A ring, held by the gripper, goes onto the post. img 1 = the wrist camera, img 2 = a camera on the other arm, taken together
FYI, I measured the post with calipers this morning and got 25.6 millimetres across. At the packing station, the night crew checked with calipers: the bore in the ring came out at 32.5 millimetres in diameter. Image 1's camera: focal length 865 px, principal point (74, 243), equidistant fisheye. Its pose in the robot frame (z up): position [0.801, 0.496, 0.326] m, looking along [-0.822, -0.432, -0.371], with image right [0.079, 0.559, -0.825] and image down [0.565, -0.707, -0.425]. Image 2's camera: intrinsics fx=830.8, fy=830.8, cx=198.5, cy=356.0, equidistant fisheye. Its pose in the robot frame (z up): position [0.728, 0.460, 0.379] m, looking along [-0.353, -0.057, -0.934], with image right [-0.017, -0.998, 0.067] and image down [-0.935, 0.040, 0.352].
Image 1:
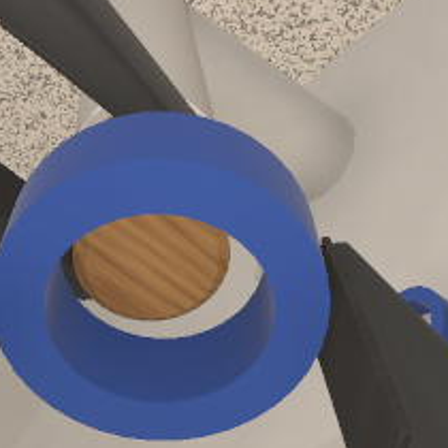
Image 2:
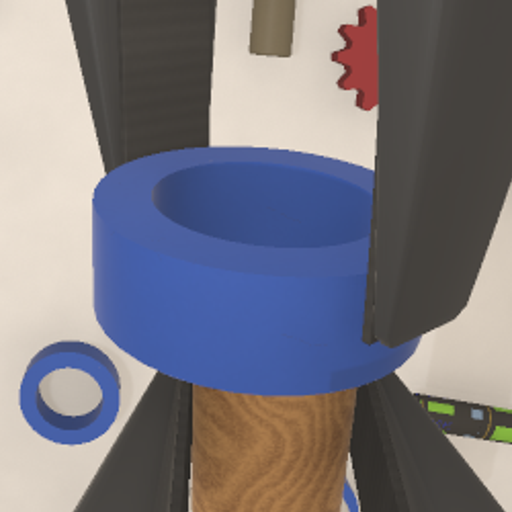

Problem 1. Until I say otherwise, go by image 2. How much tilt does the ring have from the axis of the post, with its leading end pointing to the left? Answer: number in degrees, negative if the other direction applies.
3
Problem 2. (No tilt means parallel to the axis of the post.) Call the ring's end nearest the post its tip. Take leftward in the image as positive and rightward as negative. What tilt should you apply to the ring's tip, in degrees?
-3°
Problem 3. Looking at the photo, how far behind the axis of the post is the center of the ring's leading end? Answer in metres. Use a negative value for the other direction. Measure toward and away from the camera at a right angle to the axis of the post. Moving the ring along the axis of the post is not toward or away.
-0.001
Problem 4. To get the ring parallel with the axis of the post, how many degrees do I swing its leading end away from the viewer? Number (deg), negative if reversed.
-3
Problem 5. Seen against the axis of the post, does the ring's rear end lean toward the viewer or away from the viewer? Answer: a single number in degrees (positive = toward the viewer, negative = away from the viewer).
3
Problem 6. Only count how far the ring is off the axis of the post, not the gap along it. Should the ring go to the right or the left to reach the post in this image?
The right
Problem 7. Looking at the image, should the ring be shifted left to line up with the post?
No
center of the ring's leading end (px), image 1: (162, 255)
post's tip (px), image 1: (151, 263)
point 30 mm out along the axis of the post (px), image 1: (156, 384)
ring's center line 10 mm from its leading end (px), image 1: (160, 290)
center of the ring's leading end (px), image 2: (258, 303)
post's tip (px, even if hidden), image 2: (279, 314)
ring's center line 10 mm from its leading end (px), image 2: (265, 241)
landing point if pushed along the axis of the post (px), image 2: (258, 315)
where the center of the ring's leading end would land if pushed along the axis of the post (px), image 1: (161, 248)
